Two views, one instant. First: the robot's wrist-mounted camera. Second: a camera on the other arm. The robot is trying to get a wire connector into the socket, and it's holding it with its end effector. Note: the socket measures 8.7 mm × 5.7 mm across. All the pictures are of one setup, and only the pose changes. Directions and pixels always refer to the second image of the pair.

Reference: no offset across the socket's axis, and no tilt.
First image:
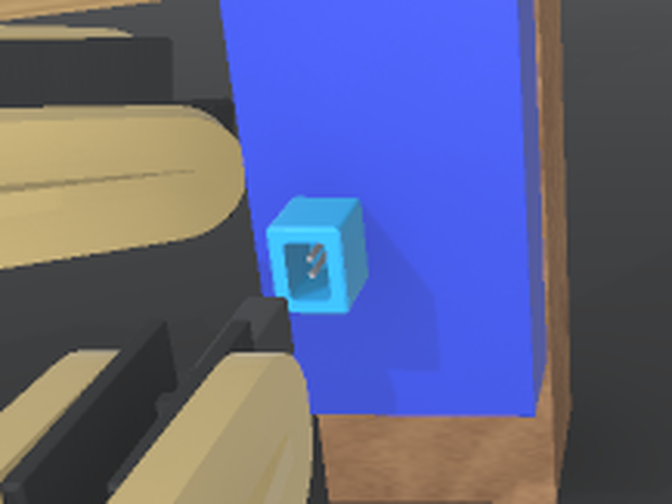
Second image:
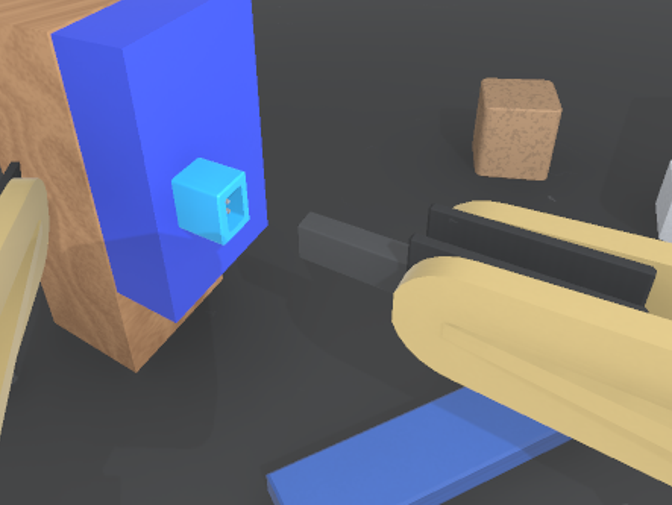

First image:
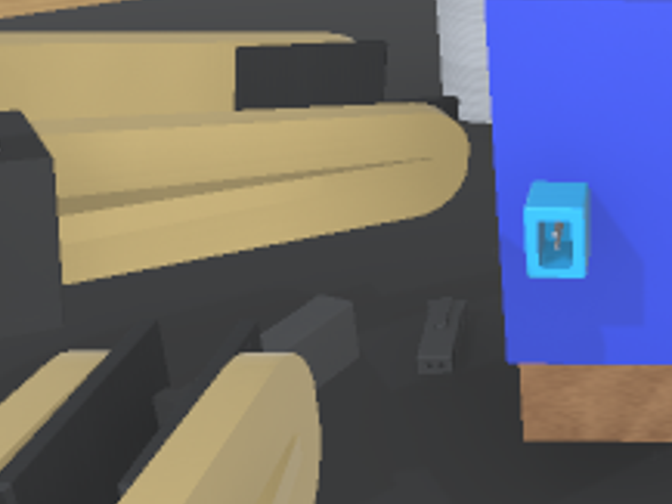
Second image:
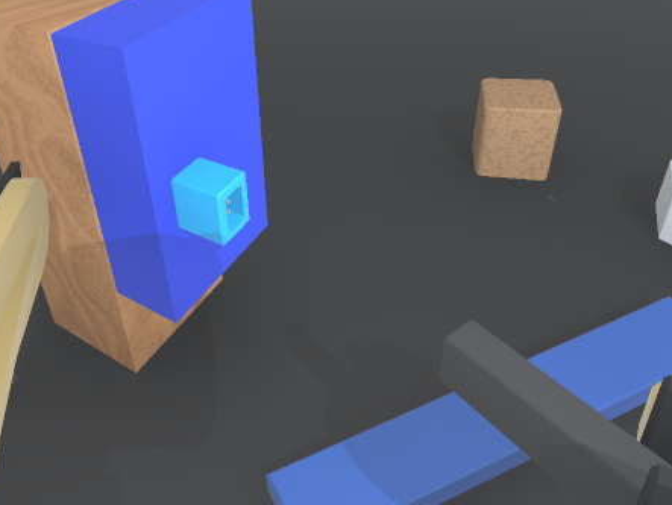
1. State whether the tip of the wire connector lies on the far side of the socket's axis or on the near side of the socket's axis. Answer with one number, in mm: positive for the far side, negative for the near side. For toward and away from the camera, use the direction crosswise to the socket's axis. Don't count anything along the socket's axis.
-22.9
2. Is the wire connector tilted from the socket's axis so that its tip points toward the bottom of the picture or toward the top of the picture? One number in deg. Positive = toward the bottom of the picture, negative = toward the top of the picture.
-16
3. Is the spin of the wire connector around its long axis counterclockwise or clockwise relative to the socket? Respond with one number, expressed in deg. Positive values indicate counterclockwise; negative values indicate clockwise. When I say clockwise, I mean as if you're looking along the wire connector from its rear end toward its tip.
0
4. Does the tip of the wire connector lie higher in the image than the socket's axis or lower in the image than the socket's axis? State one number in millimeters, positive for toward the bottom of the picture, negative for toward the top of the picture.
7.9
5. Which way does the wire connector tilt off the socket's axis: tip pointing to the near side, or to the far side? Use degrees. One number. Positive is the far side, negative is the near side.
15
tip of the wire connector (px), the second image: (453, 348)
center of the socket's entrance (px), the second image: (235, 209)
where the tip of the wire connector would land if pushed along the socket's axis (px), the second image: (159, 225)

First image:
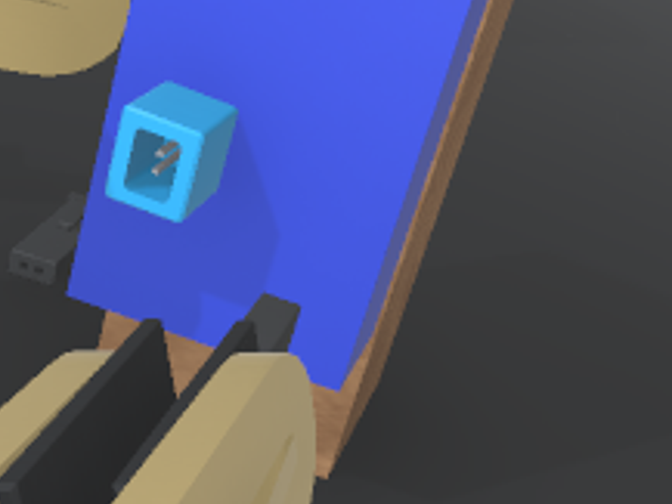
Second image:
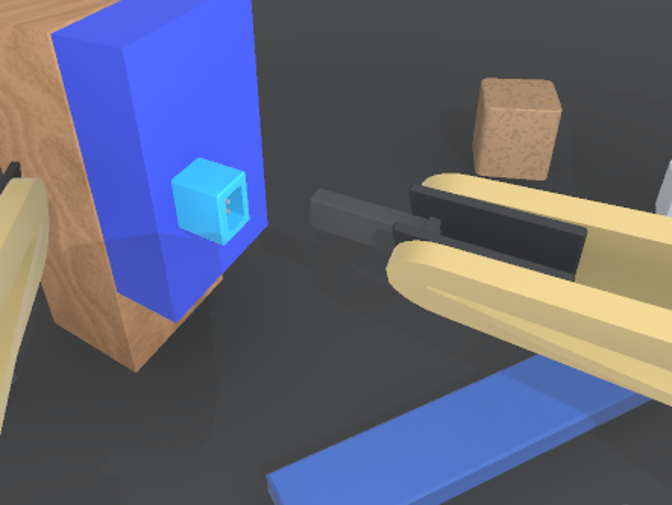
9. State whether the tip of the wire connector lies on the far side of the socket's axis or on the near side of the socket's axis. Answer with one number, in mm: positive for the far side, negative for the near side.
22.8
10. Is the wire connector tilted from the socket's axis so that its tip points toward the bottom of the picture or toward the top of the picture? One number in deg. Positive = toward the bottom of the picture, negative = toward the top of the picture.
1
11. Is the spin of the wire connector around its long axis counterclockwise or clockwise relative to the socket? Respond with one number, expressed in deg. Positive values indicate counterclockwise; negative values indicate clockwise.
0
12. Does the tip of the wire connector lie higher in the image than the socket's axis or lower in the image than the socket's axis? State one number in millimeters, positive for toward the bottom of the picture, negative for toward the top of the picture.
-6.0
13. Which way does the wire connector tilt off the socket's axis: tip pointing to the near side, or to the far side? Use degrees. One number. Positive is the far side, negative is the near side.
-1
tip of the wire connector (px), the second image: (314, 207)
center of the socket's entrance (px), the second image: (235, 209)
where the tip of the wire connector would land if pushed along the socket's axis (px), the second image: (288, 198)

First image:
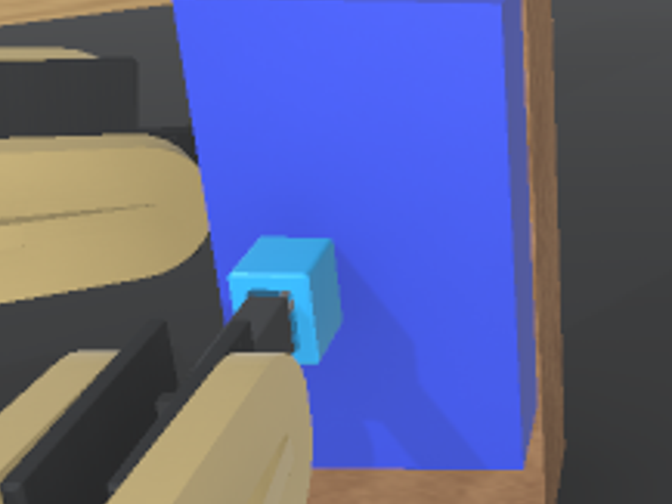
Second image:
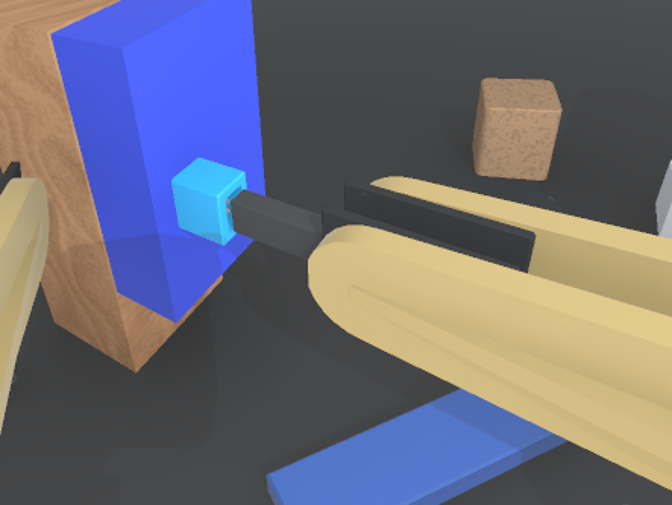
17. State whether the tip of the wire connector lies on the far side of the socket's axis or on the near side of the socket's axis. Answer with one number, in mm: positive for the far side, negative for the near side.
0.0
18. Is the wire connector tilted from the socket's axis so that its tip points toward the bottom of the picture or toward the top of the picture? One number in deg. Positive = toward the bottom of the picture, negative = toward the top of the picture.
0
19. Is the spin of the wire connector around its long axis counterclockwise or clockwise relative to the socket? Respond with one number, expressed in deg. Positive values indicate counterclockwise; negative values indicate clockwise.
0
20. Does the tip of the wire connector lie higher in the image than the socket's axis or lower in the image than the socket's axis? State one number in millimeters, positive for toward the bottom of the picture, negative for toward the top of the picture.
0.0
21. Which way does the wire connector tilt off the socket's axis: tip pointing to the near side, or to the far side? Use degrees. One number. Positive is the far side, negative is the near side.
0
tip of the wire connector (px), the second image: (238, 210)
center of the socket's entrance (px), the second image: (235, 209)
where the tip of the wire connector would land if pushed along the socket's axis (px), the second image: (235, 209)
